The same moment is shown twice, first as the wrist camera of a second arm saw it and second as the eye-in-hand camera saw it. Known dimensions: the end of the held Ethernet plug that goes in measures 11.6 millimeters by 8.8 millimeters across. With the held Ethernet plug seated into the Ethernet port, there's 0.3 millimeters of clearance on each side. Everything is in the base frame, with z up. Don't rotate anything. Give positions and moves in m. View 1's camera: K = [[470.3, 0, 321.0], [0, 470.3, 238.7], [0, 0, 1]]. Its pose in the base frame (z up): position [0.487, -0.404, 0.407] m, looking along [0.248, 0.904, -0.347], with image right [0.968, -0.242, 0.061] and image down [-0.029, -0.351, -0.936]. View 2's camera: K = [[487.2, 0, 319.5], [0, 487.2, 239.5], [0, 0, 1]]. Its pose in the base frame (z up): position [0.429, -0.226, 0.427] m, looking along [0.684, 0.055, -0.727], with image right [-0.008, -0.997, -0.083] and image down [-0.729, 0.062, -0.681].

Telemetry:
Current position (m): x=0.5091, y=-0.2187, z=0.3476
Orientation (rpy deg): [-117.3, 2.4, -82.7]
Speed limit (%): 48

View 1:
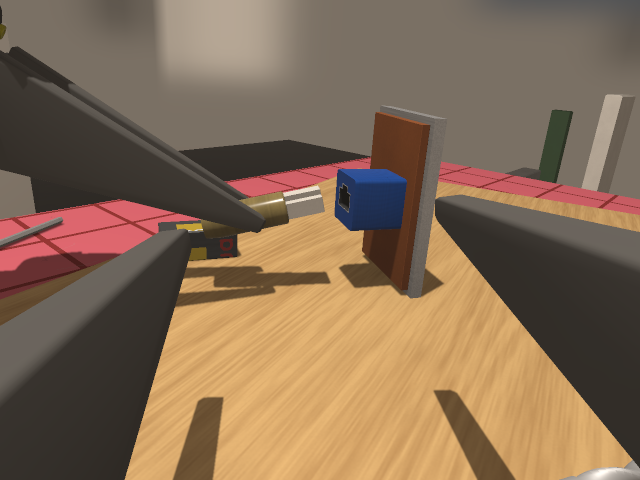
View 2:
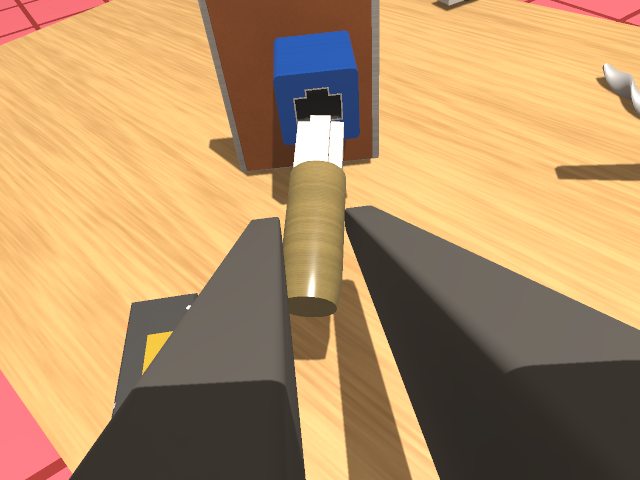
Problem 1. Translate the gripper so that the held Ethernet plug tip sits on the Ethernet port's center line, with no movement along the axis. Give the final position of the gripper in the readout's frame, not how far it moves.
x=0.5091, y=-0.2185, z=0.3475
